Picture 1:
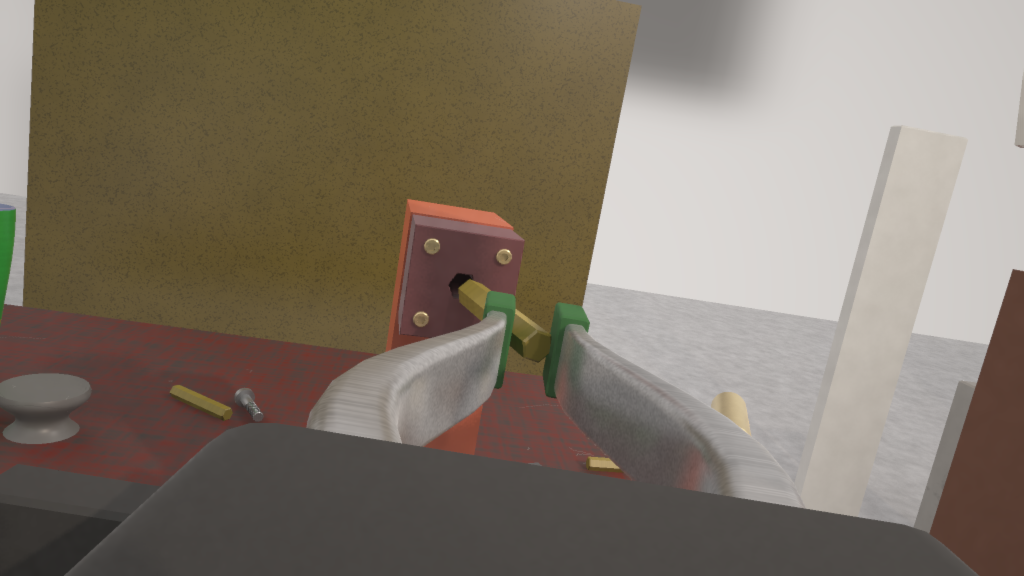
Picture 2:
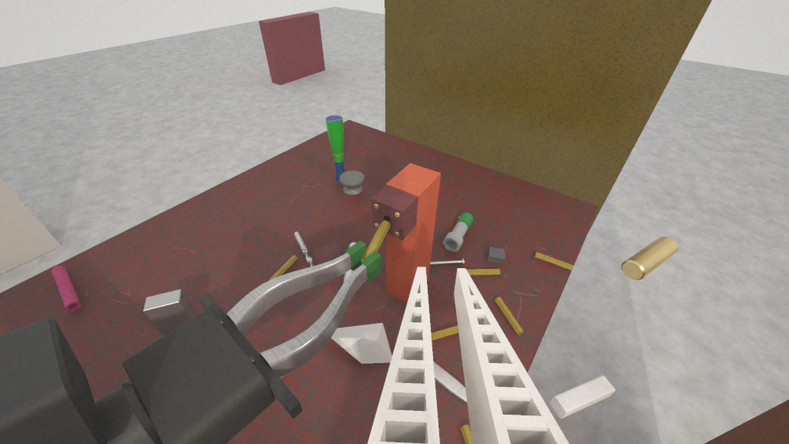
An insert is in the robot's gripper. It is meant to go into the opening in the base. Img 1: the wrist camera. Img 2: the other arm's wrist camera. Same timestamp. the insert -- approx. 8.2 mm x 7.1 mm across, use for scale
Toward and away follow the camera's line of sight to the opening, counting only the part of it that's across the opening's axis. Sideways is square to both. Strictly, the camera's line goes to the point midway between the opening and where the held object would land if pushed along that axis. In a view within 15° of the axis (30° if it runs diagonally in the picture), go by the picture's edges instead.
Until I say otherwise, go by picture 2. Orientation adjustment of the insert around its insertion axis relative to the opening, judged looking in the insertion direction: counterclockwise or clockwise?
counterclockwise
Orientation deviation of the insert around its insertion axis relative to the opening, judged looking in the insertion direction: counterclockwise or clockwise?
clockwise
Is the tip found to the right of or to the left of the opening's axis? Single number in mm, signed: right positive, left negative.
1.8
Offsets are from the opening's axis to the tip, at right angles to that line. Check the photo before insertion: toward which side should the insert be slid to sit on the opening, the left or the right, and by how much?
The left, 1.8 mm
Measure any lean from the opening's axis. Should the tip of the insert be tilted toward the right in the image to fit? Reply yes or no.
yes
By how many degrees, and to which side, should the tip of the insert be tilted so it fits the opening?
12° to the right
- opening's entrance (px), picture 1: x=462, y=286
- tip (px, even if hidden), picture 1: x=470, y=292
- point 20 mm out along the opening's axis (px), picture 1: x=470, y=303
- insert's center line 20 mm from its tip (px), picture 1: x=495, y=313
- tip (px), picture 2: x=386, y=223
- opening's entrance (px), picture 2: x=387, y=219
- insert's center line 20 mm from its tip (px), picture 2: x=377, y=239
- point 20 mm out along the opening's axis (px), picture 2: x=373, y=233
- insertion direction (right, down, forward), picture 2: [0.53, -0.55, 0.65]
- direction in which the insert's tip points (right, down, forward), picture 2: [0.32, -0.63, 0.71]
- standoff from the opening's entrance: 4.2 mm
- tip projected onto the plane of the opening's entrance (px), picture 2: x=388, y=220
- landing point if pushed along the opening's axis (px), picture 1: x=468, y=289
